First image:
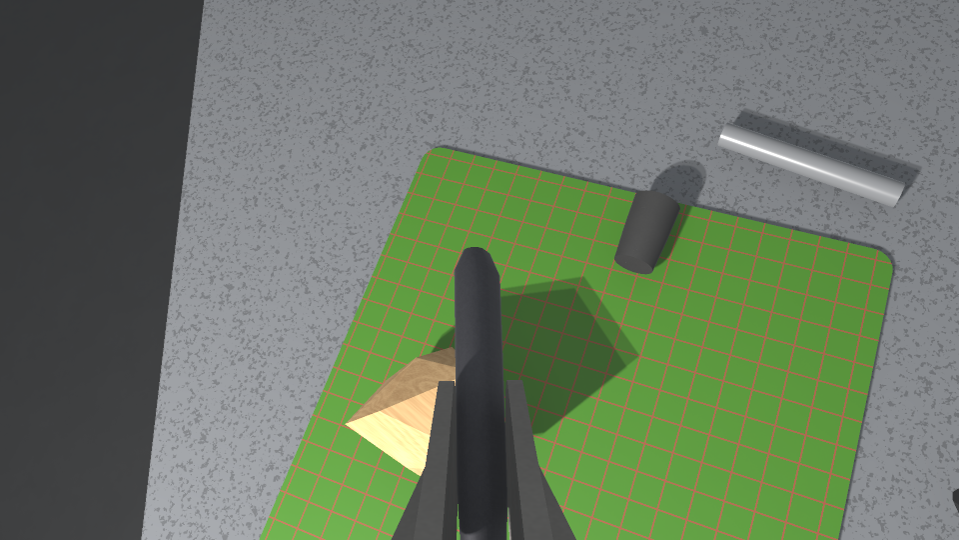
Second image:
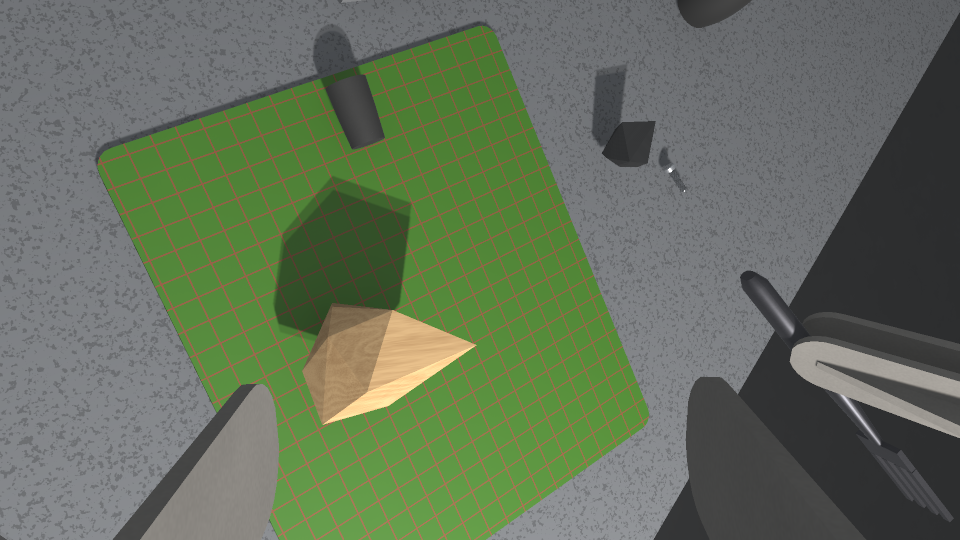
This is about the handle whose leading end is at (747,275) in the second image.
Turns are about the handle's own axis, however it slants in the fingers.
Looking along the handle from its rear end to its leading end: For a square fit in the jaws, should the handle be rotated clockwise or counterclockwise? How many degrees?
27° clockwise
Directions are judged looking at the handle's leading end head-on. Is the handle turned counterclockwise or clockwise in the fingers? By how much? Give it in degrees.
27° clockwise
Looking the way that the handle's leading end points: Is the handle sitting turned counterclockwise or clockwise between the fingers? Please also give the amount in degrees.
27° counterclockwise
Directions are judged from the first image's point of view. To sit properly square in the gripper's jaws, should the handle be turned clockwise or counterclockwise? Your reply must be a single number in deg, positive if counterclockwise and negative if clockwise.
-27
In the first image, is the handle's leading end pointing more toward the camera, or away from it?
Away
